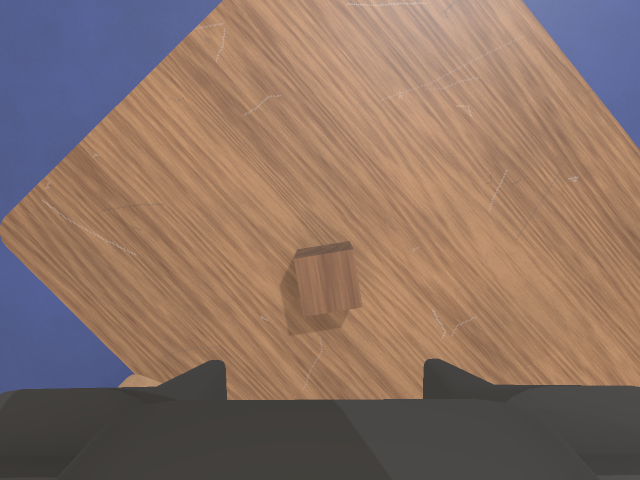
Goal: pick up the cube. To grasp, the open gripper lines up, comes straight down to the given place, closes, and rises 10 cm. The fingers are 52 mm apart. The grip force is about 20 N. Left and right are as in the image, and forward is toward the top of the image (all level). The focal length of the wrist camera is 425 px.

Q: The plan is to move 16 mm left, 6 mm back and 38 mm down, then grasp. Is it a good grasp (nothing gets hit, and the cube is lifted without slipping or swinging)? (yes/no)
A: no

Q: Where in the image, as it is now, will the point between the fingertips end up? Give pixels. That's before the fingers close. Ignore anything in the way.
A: (280, 349)

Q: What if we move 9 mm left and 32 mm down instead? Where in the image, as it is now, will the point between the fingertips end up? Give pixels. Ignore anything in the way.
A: (297, 340)
